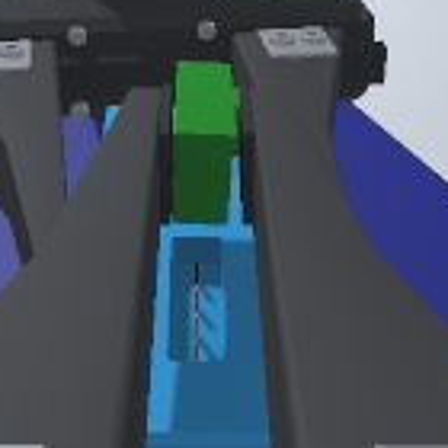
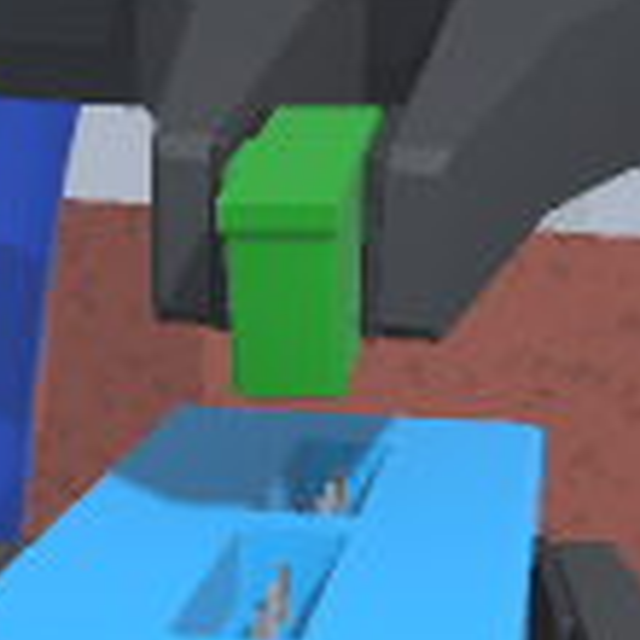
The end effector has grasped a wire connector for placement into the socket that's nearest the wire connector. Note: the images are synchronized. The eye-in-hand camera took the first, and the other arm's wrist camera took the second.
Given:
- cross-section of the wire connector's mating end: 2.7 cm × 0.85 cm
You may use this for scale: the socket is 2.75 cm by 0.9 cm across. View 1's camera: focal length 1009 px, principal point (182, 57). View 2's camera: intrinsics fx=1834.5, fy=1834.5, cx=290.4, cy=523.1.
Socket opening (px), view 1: (197, 294)
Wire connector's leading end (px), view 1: (199, 183)
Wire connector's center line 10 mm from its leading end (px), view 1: (202, 127)
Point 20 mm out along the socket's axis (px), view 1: (199, 198)
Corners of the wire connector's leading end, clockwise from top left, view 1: (174, 145), (223, 147), (228, 226), (171, 224)
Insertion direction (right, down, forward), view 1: [-0.01, 0.85, 0.53]
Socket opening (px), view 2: (326, 474)
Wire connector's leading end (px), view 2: (311, 337)
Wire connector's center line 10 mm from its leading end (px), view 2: (307, 219)
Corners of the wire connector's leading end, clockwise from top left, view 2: (286, 283), (381, 284), (342, 400), (231, 398)
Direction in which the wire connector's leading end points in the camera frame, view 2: [0.04, 0.90, 0.44]
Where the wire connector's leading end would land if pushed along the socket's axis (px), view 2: (307, 504)
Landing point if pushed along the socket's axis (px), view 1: (197, 248)
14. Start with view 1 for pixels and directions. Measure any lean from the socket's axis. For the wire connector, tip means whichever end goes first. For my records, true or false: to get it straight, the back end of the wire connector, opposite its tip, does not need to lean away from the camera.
True
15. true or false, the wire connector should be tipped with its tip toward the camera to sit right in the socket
false
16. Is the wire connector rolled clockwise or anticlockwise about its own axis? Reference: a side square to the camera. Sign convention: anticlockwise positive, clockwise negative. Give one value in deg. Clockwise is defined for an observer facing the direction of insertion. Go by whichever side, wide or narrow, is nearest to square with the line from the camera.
2
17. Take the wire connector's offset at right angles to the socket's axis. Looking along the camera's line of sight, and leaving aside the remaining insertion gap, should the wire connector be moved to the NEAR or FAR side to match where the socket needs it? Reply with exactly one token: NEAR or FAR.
NEAR
